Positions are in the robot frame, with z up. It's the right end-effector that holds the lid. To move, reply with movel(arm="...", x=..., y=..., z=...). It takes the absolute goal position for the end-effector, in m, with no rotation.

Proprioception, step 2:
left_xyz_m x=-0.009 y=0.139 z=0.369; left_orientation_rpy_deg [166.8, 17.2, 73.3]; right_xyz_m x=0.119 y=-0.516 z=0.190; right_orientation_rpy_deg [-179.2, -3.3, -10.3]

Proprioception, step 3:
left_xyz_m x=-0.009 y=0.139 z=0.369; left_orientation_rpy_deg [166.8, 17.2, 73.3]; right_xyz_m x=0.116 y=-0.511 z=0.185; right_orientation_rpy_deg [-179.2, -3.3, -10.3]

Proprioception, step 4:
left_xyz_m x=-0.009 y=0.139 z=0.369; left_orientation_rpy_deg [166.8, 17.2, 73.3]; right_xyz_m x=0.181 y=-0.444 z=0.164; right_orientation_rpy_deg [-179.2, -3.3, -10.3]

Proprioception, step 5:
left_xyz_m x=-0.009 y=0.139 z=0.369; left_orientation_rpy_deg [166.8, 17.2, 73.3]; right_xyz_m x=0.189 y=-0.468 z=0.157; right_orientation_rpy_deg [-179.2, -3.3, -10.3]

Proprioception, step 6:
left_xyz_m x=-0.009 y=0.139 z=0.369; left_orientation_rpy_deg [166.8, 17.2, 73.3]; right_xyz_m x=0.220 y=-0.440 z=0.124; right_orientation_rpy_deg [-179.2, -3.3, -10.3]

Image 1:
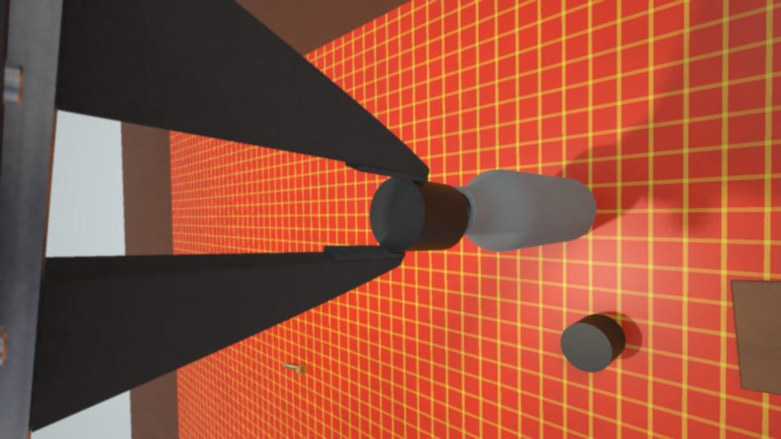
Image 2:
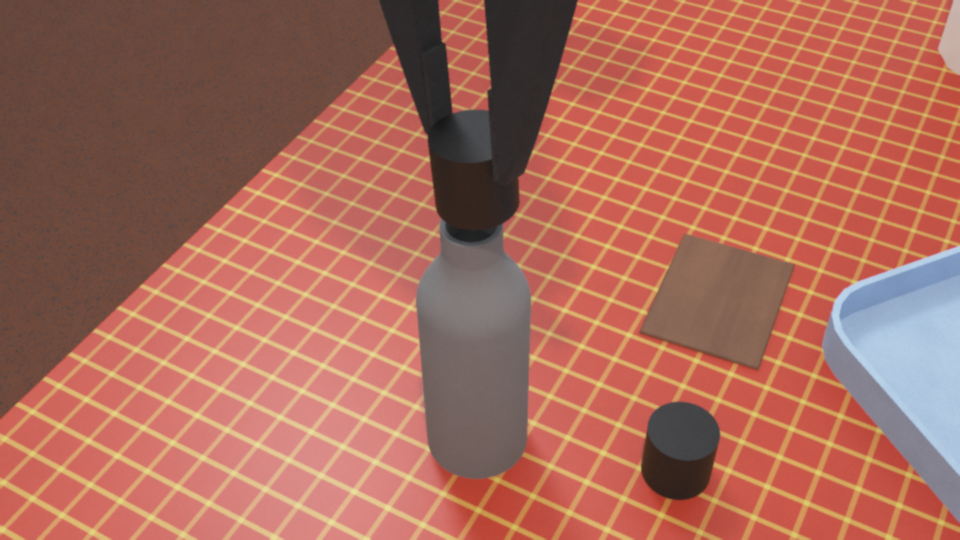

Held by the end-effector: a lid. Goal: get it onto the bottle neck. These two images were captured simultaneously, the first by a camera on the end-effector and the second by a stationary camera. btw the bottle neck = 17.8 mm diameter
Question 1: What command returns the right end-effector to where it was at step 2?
movel(arm="right", x=0.119, y=-0.516, z=0.190)

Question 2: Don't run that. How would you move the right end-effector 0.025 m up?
movel(arm="right", x=0.220, y=-0.440, z=0.149)

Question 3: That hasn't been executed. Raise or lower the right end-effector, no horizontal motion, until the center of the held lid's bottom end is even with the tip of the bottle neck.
movel(arm="right", x=0.220, y=-0.440, z=0.115)
